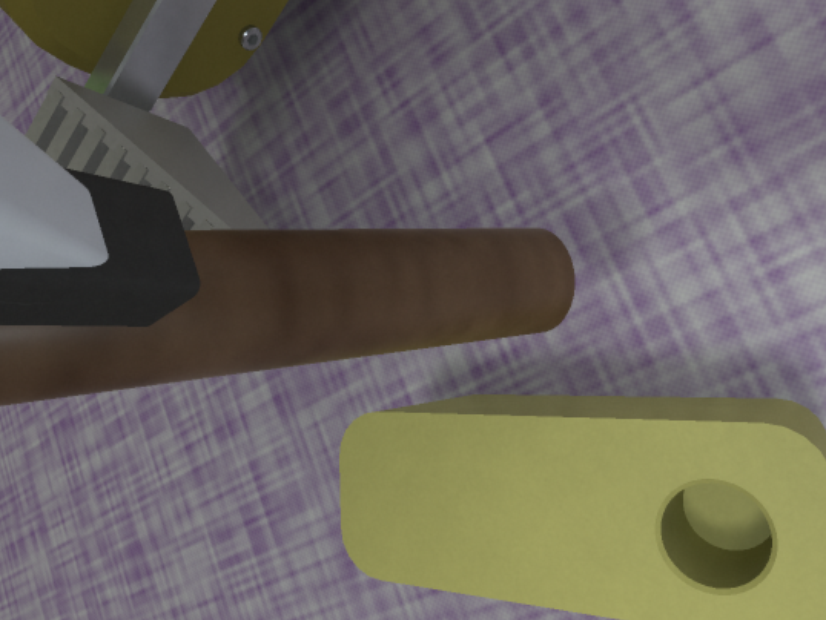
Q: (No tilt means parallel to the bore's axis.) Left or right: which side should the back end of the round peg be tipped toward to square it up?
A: Right
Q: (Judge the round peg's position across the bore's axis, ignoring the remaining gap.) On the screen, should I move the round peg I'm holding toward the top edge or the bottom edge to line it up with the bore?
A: bottom
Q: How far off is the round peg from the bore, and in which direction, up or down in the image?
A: 32.3 mm up
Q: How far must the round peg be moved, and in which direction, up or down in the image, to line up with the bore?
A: 32.3 mm down
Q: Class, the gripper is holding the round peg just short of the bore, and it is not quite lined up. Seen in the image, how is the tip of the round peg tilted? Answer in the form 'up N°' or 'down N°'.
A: up 6°
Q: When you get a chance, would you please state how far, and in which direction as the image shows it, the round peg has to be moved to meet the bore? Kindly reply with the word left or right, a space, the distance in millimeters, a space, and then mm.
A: right 18.7 mm
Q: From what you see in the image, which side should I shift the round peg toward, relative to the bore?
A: The right
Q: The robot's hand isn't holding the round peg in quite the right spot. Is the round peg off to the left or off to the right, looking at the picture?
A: It's off to the left.
